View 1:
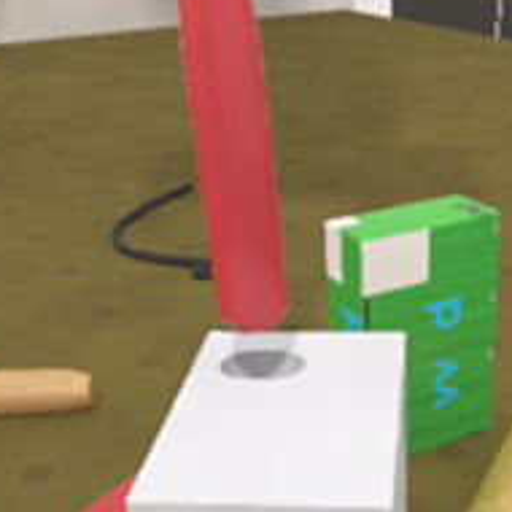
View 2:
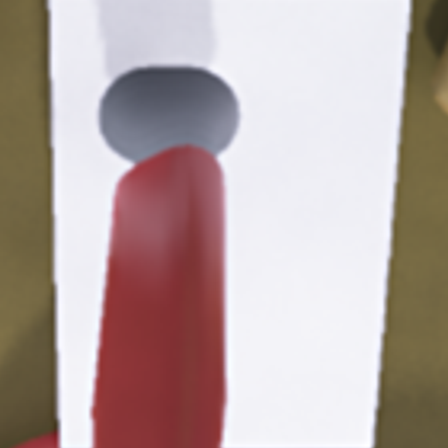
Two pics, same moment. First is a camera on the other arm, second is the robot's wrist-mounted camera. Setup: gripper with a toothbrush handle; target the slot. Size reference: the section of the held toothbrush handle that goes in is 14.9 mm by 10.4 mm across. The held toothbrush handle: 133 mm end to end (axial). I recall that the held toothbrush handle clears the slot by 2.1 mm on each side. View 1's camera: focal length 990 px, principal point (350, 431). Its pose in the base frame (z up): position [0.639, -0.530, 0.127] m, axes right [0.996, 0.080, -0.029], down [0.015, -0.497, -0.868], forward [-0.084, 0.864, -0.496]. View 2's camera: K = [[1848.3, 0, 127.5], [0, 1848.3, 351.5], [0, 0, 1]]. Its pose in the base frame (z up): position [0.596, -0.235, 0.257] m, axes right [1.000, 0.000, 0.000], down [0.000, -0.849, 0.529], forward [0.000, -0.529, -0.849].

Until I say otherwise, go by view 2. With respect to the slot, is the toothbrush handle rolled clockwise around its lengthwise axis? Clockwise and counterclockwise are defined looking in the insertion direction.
no
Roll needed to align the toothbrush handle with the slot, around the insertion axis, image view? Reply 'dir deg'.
cw 30
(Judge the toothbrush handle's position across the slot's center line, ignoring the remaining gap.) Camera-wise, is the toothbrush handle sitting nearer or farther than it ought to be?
farther
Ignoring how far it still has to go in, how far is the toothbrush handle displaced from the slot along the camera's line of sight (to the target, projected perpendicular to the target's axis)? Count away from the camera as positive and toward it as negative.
+3.4 mm
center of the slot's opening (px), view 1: (262, 364)
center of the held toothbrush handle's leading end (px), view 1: (256, 326)
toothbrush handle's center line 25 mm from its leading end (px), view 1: (241, 209)
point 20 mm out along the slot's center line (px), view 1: (255, 277)
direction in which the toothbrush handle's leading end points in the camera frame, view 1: [0.07, 0.87, 0.49]
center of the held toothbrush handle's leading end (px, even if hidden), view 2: (170, 175)
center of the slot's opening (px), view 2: (169, 116)
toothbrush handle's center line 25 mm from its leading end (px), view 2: (165, 271)
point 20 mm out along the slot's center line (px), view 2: (172, 185)
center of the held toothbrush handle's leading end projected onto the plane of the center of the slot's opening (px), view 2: (168, 140)
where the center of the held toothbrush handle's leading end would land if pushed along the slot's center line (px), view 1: (260, 371)
